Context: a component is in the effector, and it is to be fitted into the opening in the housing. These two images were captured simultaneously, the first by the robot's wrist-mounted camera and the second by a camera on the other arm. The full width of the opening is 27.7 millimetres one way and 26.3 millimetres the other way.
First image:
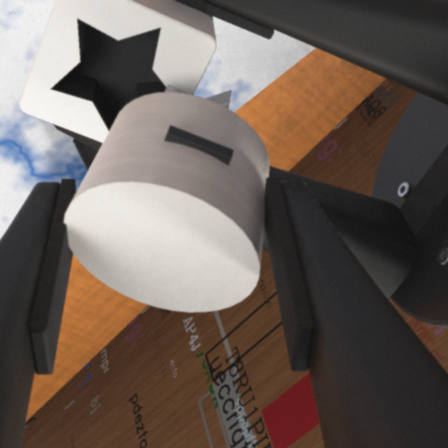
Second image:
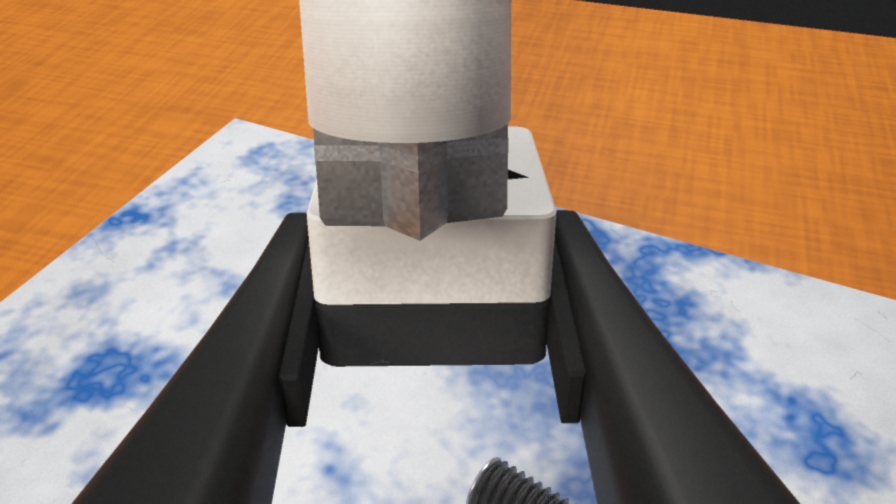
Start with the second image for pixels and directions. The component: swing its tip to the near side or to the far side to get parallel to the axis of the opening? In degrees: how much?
10 deg to the far side

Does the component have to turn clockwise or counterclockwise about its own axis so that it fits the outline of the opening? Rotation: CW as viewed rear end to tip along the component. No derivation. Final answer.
Clockwise

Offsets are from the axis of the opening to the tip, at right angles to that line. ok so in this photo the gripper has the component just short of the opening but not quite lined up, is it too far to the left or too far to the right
too far to the left

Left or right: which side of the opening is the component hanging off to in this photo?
left

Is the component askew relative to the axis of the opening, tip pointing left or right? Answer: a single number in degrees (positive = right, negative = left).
1

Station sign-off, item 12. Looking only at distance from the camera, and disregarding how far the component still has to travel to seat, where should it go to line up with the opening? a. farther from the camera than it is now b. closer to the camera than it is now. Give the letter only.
a

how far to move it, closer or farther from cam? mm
farther, 20.5 mm
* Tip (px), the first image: (198, 125)
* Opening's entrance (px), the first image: (115, 76)
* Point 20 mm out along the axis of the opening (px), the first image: (109, 120)
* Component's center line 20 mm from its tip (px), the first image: (186, 168)
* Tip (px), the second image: (412, 213)
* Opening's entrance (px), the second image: (431, 166)
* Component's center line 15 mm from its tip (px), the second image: (408, 88)
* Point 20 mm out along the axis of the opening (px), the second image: (430, 27)
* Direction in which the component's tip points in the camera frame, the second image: [0.02, 0.95, 0.32]
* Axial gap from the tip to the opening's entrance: 2.3 mm
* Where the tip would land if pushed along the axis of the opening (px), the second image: (413, 230)
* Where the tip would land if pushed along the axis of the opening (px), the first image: (198, 121)
